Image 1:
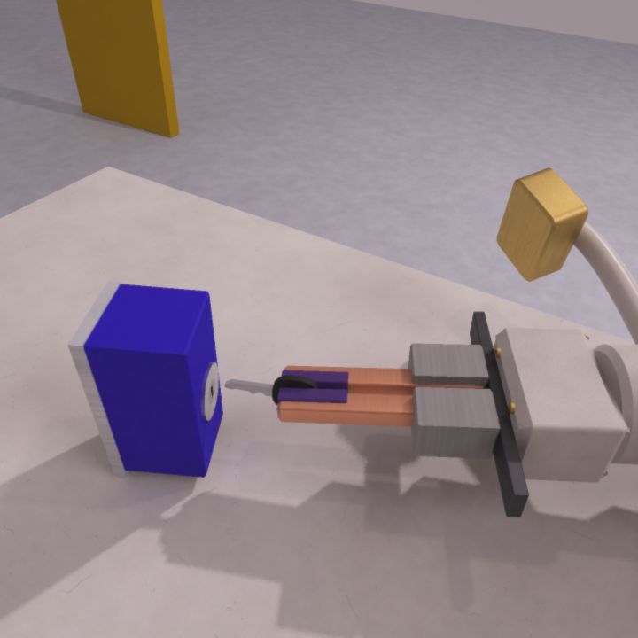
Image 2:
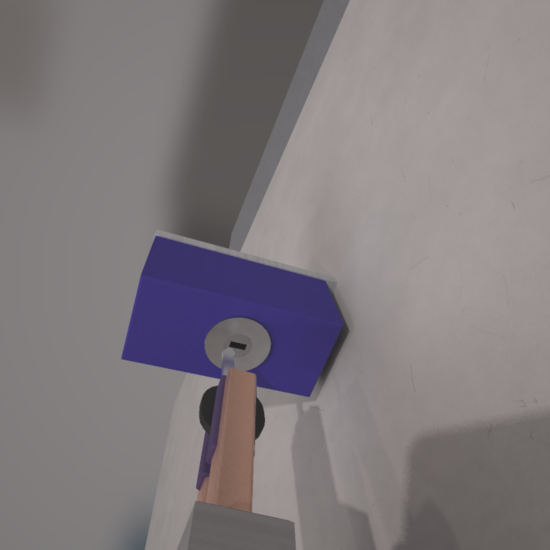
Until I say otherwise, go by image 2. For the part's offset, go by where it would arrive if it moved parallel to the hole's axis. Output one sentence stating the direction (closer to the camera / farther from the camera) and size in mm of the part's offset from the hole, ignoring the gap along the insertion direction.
The part is 2.7 mm closer to the camera.
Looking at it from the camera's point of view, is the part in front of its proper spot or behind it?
front
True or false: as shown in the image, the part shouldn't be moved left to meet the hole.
True
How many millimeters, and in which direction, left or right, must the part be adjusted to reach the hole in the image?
3.5 mm, right
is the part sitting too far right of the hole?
no
